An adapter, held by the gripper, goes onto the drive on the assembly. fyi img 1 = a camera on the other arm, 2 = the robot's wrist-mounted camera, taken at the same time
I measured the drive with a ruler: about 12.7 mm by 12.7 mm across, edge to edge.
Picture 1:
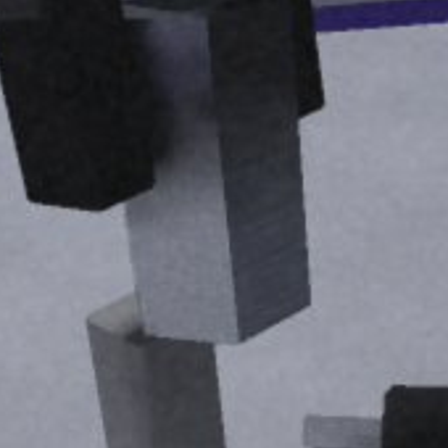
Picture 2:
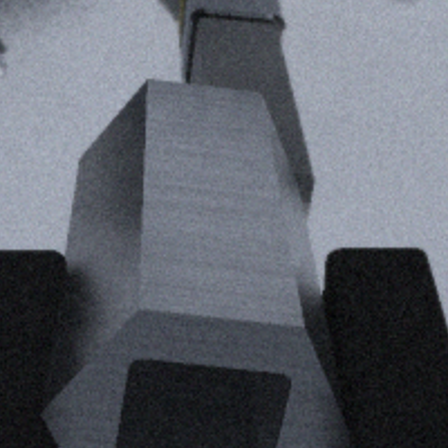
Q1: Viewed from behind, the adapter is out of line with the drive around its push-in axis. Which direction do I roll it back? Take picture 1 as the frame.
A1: Counterclockwise

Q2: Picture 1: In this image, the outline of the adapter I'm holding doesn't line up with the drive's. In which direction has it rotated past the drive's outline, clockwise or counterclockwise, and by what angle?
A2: Clockwise, 2°.

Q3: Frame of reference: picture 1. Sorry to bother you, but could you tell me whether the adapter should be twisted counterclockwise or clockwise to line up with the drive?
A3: Counterclockwise

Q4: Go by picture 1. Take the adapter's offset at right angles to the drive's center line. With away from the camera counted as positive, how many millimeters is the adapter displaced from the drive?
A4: 0.8 mm

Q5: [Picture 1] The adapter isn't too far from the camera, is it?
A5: Yes, it is.

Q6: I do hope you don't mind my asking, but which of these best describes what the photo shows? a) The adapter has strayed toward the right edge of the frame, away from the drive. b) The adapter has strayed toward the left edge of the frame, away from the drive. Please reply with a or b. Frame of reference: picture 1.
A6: a

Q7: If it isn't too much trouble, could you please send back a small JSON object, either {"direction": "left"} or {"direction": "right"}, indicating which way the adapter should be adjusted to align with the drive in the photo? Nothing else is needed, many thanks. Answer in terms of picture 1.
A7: {"direction": "left"}

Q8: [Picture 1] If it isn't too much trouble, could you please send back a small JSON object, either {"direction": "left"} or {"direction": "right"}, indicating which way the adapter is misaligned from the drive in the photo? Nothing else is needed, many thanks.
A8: {"direction": "right"}
